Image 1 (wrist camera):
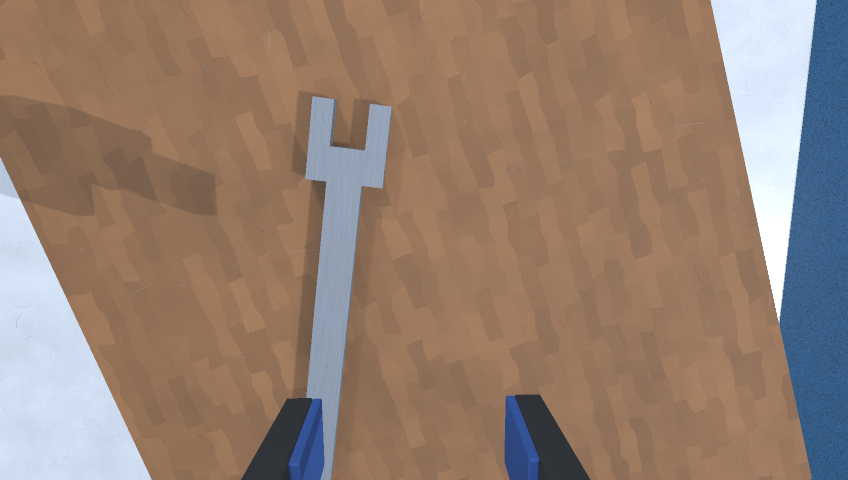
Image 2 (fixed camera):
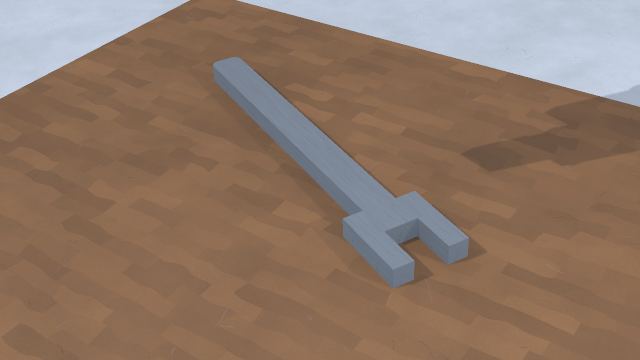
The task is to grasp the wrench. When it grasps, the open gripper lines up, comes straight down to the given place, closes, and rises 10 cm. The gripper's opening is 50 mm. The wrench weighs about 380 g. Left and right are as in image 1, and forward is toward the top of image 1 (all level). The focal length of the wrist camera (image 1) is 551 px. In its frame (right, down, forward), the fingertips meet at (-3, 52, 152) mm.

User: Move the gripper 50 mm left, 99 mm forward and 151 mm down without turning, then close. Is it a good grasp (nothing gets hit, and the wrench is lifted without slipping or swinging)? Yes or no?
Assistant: No

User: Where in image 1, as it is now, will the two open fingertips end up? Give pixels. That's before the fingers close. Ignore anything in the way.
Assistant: (264, 97) and (362, 97)

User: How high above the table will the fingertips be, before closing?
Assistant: 8 mm

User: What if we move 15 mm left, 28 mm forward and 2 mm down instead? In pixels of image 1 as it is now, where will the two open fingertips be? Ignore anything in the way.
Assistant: (264, 332) and (450, 329)

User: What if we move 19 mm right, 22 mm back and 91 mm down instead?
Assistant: (398, 369) and (510, 368)

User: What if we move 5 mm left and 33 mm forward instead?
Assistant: (299, 317) and (488, 315)

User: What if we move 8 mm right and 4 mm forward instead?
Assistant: (351, 417) and (533, 414)

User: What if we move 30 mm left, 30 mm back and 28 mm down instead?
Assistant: (250, 470) and (400, 468)

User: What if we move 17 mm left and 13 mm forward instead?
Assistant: (257, 387) and (442, 384)
